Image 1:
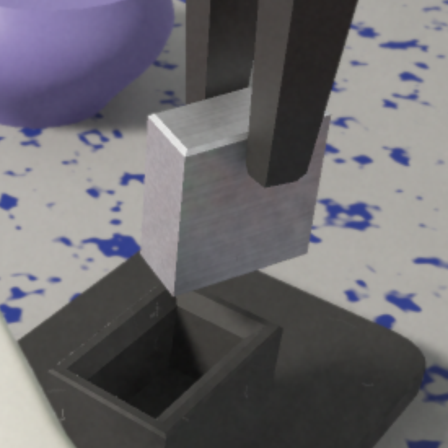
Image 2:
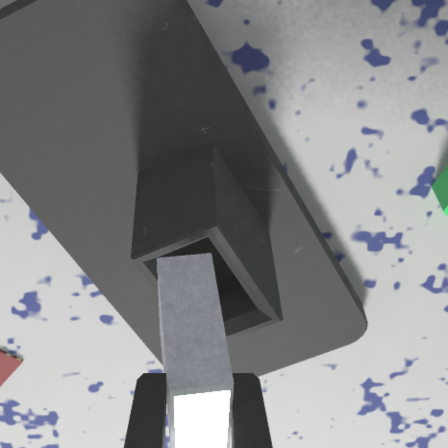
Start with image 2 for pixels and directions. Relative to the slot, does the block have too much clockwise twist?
Yes.

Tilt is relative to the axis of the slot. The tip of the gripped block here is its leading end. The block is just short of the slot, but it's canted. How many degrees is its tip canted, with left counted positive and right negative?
+5.6°

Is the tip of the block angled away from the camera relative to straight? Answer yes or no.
no

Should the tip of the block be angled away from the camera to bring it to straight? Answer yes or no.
yes

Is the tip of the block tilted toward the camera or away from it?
toward

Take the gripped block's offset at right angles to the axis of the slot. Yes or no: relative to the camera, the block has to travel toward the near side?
No

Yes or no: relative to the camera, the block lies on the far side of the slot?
No

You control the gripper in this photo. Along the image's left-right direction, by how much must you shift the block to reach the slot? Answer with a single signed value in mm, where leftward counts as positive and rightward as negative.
-5 mm
